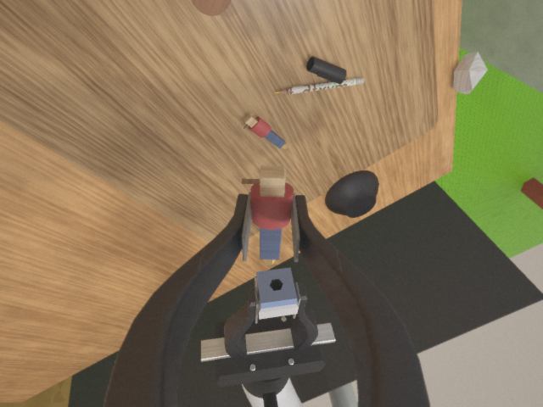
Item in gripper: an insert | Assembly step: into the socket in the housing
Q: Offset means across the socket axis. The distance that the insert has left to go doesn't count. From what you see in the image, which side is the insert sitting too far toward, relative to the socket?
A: The left

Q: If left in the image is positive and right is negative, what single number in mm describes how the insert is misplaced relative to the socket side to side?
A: +5.0 mm

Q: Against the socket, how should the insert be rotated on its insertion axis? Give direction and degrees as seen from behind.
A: Anticlockwise 9°

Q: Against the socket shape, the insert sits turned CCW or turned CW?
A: CW

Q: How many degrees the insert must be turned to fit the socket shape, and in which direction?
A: 9° counterclockwise

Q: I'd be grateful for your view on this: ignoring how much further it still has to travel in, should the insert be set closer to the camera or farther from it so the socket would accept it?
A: closer

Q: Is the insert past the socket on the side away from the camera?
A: Yes
